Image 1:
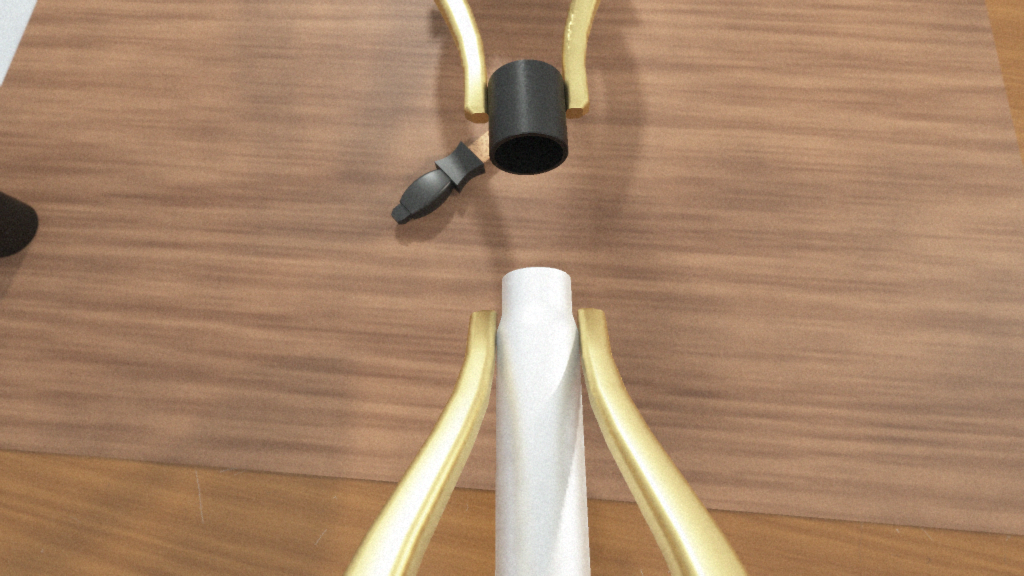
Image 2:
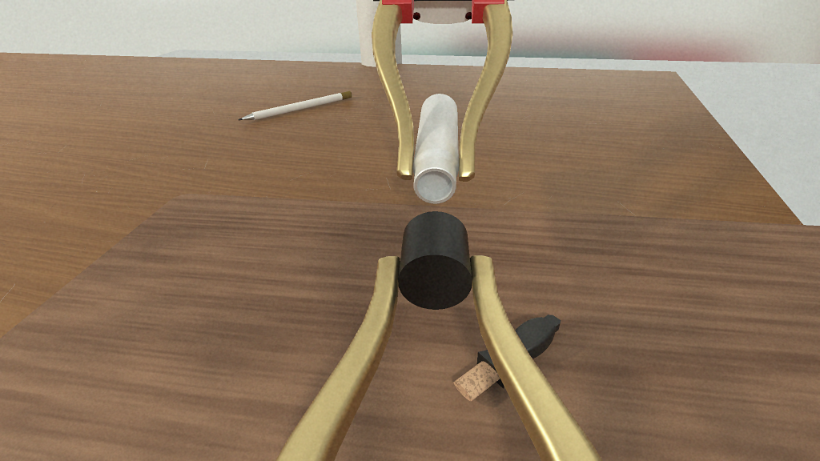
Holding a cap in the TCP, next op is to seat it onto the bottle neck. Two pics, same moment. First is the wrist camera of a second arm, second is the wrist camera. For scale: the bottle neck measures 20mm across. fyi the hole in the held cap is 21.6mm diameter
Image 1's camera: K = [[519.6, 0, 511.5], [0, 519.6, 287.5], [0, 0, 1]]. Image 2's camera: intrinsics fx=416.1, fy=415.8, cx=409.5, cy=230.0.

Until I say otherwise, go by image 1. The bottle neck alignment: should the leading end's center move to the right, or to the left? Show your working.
Leading end at (528, 155), bottle neck at (536, 279)
Gap along the axis ≈ 40.7 mm
Pushed straight on, it lands at (531, 276)
Its miss has a component of 5.1 px to the left
Scale that way ≈ 3.46 px/mm
Offset = 5.1 / 3.46 = 1.5 mm
Answer: Right

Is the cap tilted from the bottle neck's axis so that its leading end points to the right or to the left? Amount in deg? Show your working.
Leading end at (528, 155)
20 mm back along its center line: (526, 101)
If it were straight, that would be at (527, 103)
The difference has a component of 1.6 px to the left
At about 3.07 px/mm, that's 1.6 / 3.07 = 0.5 mm
Its tail end leans asin(0.5 / 20) = 1° that way, so its leading end points to the right
Answer: Right, 1 deg

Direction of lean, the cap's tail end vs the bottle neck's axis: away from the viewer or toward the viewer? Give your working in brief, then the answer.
Leading end at (528, 155)
20 mm back along its center line: (526, 101)
If it were straight, that would be at (527, 103)
The difference has a component of 1.6 px toward the viewer
At about 2.05 px/mm, that's 1.6 / 2.05 = 0.8 mm
Its tail end leans asin(0.8 / 20) = 2° that way, so its leading end points away from the viewer
Answer: Toward

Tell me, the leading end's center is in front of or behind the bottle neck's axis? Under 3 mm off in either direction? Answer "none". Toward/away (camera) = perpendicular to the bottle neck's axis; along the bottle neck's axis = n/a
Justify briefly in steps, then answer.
Image 1: leading end at (528, 155), bottle neck at (536, 279)
Image 2: leading end at (435, 237), bottle neck at (434, 186)
Let g be the gap along the axis, d the offset away from image 1's camera, and s the offset to the right in image 1
s ≈ -1.5 mm
In image 1 it looks 38.8 mm out along the axis: 0.94 g - 0.35 d = 38.8
In image 2 it looks 19.7 mm out along the axis: 0.53 g + 0.85 d + 0.03 s = 19.7
Solving: g = 40.5 mm, d = -2.0 mm
Answer: none

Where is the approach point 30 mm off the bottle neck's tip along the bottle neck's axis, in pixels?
(534, 188)

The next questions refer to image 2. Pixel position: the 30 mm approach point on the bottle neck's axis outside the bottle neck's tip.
(432, 225)

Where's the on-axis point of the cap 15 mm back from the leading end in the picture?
(435, 262)

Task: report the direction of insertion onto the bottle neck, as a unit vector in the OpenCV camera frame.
[0.08, -0.61, 0.79]

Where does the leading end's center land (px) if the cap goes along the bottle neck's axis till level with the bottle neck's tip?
(437, 183)
